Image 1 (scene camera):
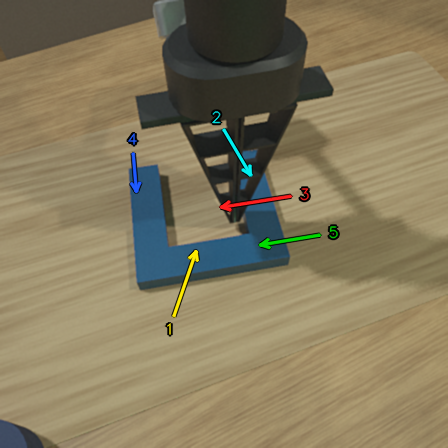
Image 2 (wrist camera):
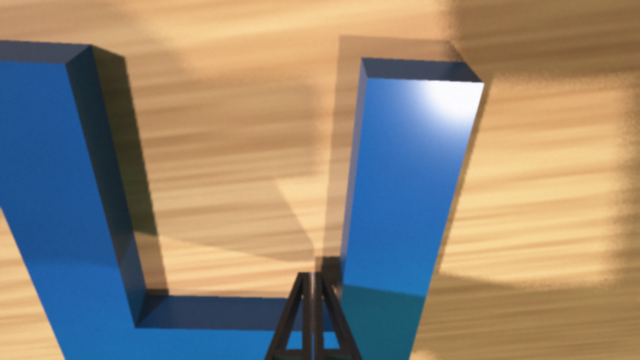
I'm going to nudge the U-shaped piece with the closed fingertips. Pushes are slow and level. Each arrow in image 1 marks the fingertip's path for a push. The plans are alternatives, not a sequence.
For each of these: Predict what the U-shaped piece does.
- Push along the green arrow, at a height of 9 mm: It slides, and turns clockwise by about 5° (seen from above).
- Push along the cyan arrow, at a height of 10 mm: It slides, and turns clockwise by about 15° (seen from above).
